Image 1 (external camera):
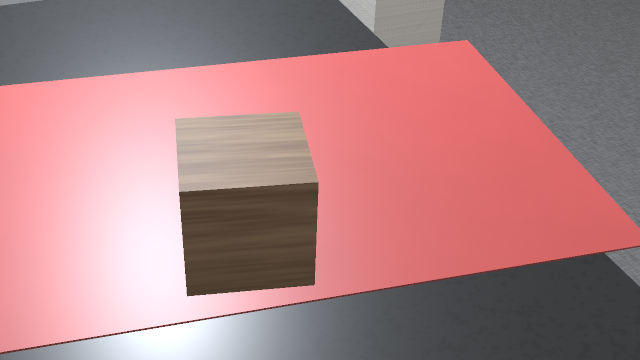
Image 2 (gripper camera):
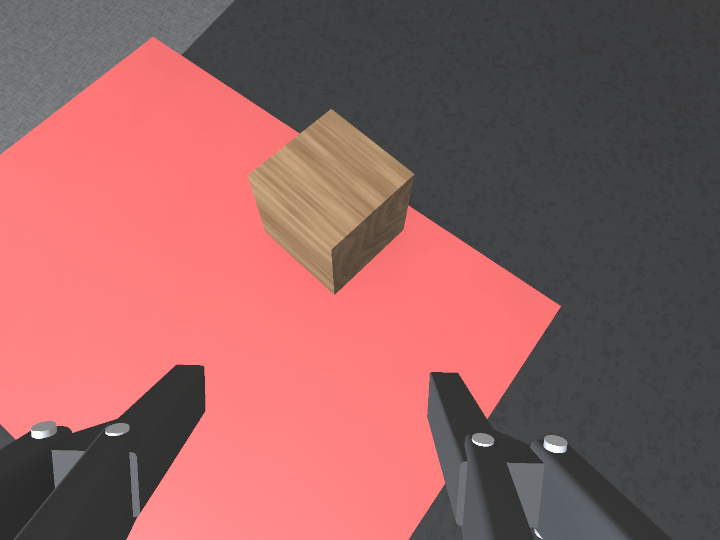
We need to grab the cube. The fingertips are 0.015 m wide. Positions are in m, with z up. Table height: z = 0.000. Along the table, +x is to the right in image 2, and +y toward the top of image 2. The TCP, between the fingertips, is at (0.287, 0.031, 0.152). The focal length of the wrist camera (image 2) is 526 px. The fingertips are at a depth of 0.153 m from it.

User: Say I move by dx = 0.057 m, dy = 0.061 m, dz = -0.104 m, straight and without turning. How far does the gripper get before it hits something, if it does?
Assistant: All the way

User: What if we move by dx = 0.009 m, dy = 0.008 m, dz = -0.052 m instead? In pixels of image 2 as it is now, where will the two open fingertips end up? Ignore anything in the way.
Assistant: (265, 395) and (432, 400)

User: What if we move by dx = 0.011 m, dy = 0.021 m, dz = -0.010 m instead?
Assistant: (255, 329) and (454, 335)

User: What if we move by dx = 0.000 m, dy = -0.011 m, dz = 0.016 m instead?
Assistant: (184, 419) and (439, 426)

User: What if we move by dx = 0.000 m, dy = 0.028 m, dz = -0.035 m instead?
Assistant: (237, 331) and (411, 336)
